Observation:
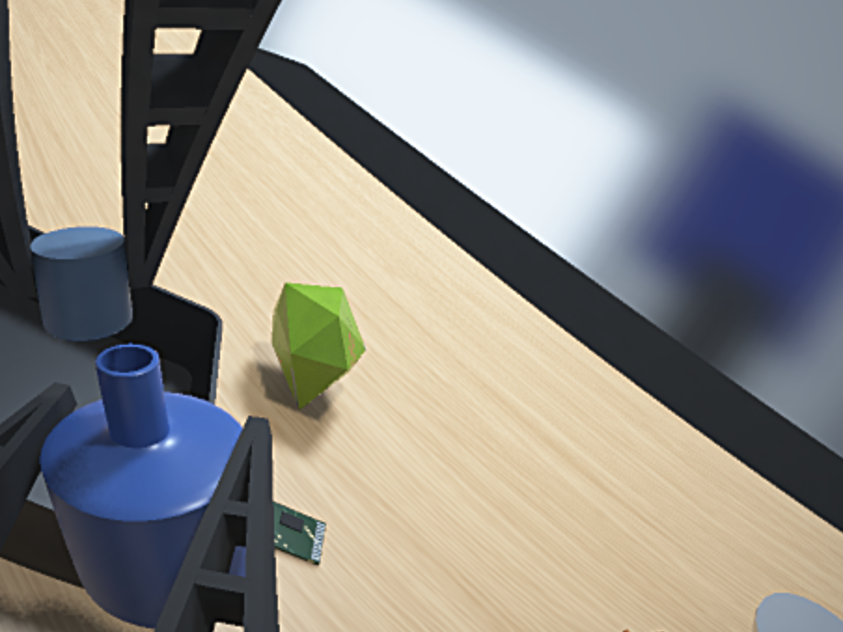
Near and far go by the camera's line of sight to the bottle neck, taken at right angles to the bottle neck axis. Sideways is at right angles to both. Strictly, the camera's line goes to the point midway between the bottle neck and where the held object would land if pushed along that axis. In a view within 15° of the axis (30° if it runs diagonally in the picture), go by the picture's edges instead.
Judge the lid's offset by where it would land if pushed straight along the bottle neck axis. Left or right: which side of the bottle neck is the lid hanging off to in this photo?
left

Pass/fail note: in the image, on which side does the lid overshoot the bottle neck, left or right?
Left

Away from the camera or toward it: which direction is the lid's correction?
Away from the camera.
